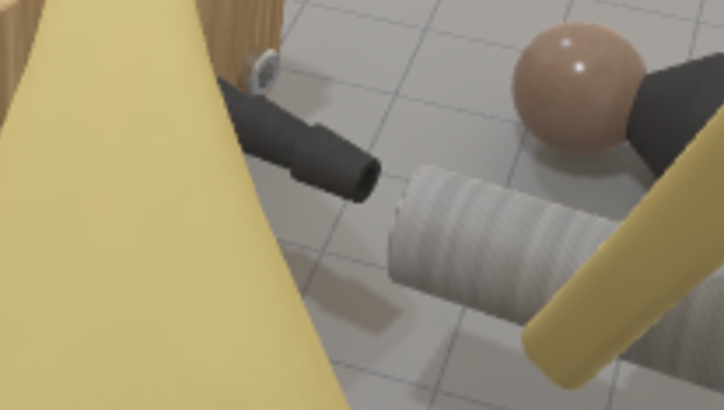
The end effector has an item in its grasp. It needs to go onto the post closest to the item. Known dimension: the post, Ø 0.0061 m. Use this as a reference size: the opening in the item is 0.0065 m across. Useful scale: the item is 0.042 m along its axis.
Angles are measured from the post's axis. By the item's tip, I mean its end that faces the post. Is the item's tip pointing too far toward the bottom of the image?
Yes
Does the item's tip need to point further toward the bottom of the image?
No
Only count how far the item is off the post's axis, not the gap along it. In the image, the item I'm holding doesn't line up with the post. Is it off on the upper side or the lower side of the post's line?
lower
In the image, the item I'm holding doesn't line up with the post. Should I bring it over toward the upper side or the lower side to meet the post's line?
upper
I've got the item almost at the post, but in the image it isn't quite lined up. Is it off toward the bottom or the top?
bottom
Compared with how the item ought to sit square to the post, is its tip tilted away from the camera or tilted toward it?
Toward it
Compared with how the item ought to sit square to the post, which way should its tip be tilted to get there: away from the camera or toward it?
Away from the camera
